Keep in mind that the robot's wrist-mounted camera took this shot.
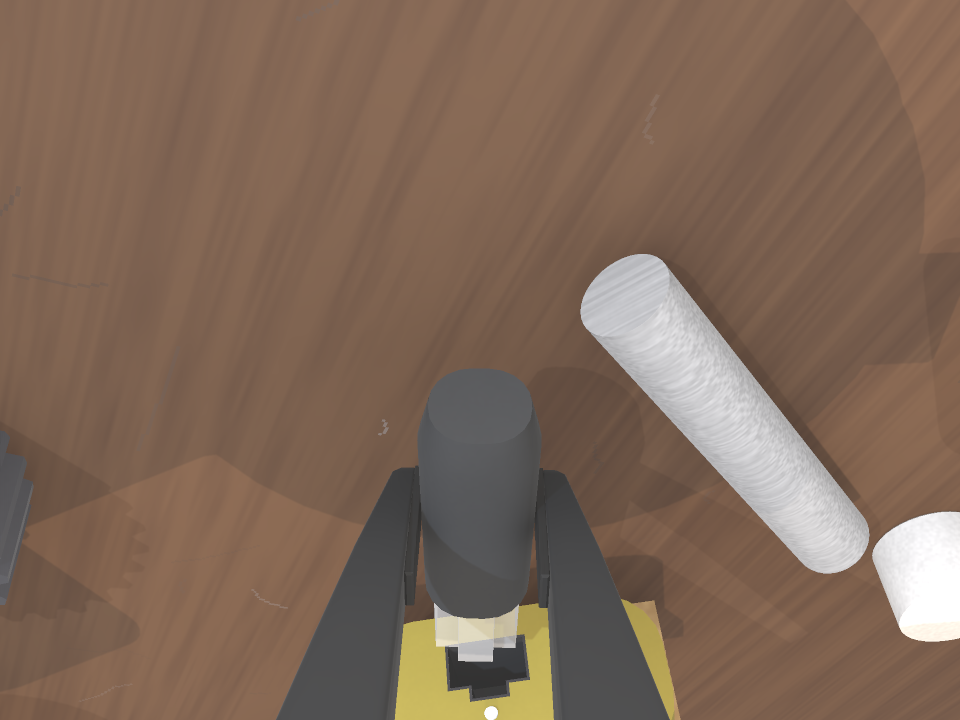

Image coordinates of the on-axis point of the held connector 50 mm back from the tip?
(479, 423)

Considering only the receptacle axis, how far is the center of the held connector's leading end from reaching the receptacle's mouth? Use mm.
11.0 mm

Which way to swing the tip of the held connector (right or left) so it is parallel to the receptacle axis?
Right

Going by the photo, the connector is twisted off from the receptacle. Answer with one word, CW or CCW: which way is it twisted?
CW

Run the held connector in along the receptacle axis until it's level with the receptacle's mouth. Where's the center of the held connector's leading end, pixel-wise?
(486, 662)

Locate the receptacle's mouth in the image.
(486, 662)

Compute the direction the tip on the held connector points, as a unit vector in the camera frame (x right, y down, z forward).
[-0.01, 0.65, 0.76]

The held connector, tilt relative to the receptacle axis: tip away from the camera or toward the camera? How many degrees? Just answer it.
Away, 5 degrees

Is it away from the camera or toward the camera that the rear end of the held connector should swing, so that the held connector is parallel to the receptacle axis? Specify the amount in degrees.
Away, 5 degrees

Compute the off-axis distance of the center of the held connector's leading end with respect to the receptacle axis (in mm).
0.1 mm
